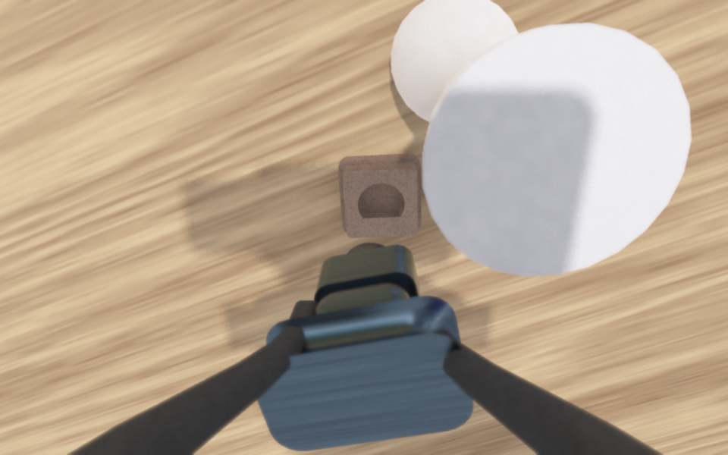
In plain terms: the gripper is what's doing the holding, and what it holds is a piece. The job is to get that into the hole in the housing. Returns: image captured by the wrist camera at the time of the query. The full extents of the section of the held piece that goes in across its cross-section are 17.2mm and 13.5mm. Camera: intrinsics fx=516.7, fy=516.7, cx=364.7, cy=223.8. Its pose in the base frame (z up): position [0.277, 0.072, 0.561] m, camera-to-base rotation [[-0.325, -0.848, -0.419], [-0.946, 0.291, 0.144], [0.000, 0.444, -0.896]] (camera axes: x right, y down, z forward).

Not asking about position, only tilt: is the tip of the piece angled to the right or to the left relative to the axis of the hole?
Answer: right
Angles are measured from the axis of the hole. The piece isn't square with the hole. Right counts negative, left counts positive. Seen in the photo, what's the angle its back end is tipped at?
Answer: 2°
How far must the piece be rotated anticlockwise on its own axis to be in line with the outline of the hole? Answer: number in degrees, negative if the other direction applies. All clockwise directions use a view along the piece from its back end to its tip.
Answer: -10
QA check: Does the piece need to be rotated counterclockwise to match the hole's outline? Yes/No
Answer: No
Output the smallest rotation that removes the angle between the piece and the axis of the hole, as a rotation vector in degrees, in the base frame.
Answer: [1, -3, 0]
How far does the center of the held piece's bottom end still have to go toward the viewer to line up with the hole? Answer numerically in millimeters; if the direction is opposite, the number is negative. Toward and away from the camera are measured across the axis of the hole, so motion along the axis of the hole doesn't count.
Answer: -2.8
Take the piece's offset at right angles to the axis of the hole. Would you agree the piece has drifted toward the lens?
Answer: Yes
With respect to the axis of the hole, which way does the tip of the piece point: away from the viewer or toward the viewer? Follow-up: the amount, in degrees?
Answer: away, 3°
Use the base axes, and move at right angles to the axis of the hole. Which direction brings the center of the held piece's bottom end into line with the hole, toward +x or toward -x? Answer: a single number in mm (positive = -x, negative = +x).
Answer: 4.0
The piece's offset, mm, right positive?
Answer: -4.5 mm
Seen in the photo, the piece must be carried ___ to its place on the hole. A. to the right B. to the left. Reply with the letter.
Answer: A
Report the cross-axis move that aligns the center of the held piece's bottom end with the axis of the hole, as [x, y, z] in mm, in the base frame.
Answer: [-4.0, -3.6, 0.0]
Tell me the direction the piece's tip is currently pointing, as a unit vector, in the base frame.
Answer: [-0.06, -0.02, -1.00]
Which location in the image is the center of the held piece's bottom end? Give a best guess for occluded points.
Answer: (370,266)
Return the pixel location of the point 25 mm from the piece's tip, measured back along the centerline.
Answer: (367,312)
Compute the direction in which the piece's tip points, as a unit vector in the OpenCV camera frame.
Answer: [0.04, -0.40, 0.91]
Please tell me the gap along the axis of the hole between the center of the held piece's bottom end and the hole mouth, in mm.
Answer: 51.4 mm
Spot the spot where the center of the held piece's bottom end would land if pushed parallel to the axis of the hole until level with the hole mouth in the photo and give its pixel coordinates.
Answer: (369,199)
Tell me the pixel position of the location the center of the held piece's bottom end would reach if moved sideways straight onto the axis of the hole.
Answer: (385,274)
